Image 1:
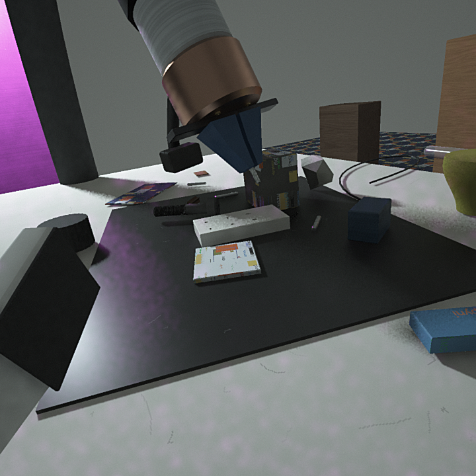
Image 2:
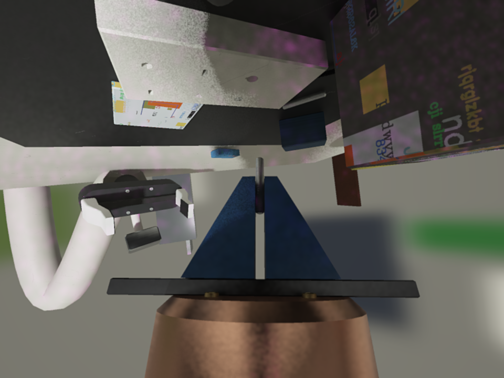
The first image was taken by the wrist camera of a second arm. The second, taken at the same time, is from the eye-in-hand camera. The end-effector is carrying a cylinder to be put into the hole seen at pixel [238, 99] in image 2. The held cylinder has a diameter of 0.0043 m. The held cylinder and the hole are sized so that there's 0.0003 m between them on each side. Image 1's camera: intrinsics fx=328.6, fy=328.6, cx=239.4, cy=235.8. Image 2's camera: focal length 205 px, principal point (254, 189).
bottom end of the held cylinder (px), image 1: (258, 183)
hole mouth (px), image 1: (254, 219)
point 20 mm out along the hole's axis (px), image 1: (252, 198)
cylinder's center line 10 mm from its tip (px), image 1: (253, 173)
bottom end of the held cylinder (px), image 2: (259, 158)
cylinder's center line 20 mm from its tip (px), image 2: (259, 192)
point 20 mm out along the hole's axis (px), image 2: (242, 136)
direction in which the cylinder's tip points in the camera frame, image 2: [0.01, -0.91, 0.42]
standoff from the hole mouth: 32.8 mm
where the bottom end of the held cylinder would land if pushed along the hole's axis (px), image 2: (252, 98)
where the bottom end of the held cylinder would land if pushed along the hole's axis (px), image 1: (262, 217)
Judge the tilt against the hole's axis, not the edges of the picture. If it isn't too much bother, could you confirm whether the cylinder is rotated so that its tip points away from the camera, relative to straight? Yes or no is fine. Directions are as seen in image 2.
Yes
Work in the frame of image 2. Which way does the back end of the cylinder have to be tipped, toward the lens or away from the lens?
Away from the lens
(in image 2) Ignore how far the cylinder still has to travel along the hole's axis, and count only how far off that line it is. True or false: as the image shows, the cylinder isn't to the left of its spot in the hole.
True
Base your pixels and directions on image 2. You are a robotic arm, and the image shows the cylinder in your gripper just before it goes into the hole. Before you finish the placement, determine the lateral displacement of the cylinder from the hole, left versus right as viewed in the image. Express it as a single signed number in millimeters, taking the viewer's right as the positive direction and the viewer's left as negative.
+7.9 mm
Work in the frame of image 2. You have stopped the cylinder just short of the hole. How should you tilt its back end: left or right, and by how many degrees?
Right, 6°
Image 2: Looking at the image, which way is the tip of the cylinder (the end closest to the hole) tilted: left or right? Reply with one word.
right
